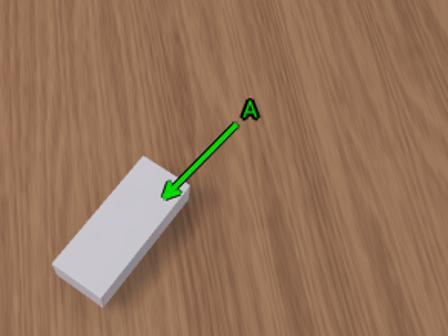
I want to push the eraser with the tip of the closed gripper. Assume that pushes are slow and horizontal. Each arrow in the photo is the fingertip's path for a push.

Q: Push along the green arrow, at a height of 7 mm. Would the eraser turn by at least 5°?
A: No
